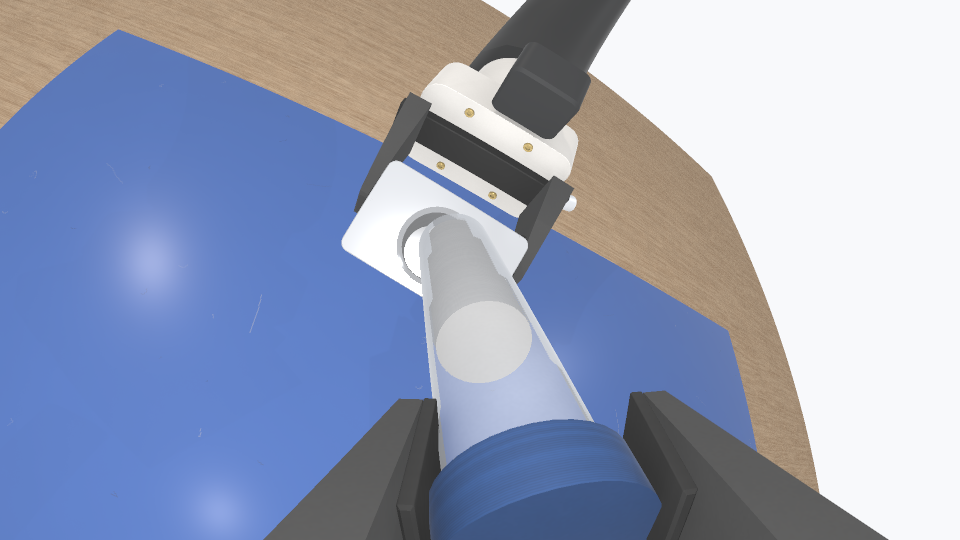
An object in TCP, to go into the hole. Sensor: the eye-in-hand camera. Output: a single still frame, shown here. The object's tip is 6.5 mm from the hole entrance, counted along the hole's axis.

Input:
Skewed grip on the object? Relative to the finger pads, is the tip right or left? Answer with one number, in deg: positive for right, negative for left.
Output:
-10

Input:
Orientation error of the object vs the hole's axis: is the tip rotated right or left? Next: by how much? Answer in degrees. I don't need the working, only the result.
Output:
1 degree left

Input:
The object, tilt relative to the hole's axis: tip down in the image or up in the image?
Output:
up

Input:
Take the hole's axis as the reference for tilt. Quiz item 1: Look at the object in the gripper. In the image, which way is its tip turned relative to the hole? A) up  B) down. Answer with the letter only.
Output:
A

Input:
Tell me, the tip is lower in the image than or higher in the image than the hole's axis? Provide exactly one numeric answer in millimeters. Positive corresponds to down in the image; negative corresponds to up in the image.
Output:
0
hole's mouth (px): [437, 247]
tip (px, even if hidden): [454, 247]
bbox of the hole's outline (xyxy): [401, 211, 472, 282]
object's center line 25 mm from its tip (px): [462, 273]
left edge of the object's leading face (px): [422, 247]
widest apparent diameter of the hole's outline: 71 px
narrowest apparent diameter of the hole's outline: 70 px
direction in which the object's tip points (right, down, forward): [-0.16, -0.38, 0.91]
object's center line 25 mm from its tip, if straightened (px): [462, 243]
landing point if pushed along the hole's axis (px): [452, 248]
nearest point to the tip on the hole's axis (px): [438, 246]
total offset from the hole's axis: 6 mm
